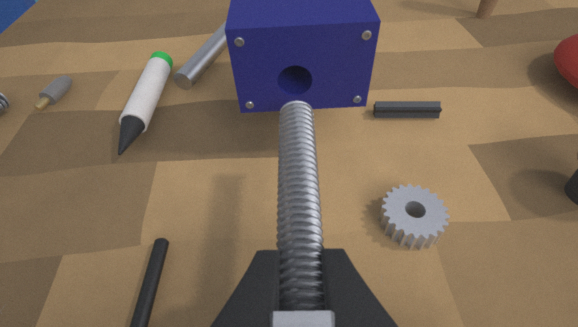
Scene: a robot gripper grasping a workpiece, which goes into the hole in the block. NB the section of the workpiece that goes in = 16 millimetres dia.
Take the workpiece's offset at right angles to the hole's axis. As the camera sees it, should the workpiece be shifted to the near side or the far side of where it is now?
the near side
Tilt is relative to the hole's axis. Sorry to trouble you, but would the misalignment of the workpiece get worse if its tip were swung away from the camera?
No
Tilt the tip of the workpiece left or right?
Left
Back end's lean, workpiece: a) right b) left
b
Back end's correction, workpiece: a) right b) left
a
